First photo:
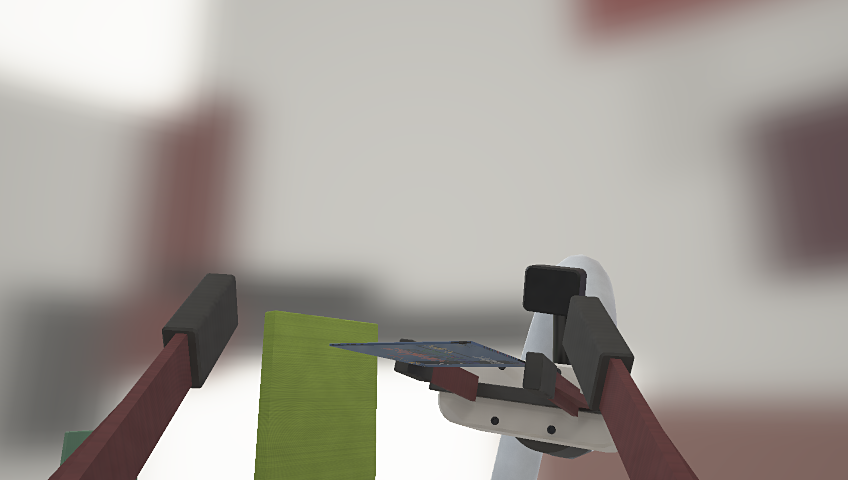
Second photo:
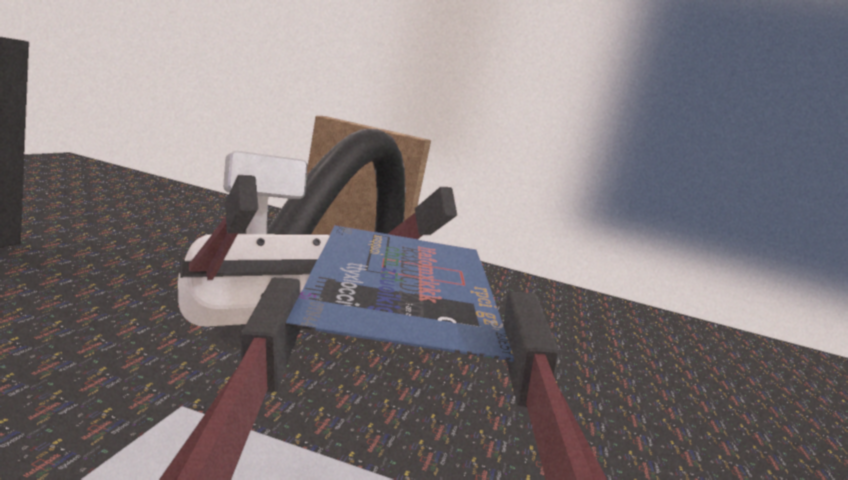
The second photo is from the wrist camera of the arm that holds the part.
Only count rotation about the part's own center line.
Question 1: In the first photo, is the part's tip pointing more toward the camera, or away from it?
Toward

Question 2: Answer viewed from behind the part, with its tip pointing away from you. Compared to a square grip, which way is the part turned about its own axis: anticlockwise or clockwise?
Clockwise
